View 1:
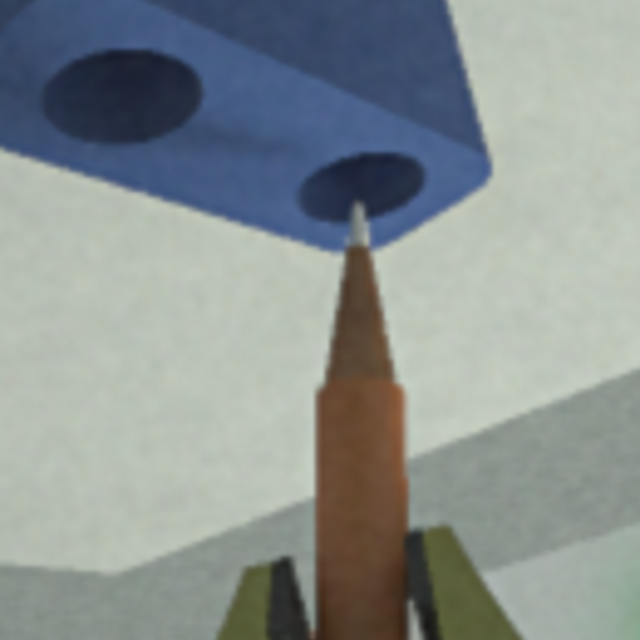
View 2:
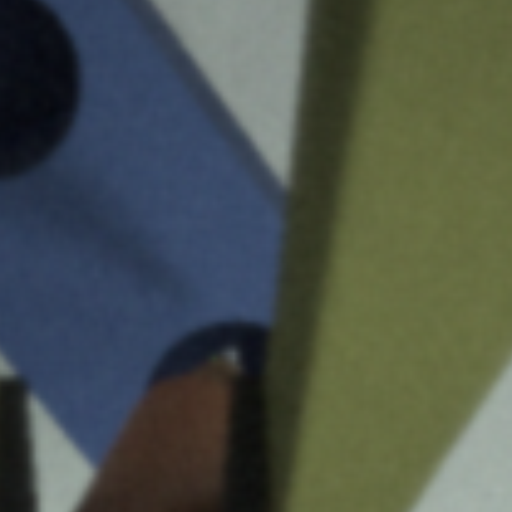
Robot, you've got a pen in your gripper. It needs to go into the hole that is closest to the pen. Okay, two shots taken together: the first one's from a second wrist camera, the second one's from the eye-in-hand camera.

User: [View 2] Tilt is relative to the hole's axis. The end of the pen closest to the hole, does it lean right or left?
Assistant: It leans right.

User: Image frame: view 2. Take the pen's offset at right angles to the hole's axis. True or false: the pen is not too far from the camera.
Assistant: True

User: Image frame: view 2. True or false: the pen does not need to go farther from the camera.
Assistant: False
